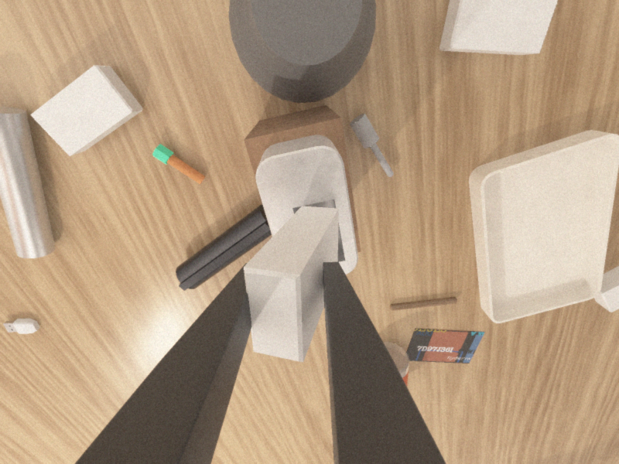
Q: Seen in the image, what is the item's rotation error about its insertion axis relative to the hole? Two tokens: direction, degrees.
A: clockwise 10

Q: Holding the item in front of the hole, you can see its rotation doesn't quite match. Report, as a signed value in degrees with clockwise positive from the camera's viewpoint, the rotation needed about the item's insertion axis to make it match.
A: -10 degrees

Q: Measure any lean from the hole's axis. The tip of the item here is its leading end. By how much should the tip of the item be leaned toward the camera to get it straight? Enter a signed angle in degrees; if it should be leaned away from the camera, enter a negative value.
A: 7°

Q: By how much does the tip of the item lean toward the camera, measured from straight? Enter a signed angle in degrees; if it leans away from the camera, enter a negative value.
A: -7°

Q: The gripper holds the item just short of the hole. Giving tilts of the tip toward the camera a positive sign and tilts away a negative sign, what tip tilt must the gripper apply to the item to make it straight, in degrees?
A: +7°

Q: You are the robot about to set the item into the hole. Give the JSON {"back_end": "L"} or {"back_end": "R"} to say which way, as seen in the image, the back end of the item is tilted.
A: {"back_end": "L"}

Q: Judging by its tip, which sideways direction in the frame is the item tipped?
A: Right

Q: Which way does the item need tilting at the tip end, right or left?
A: Left
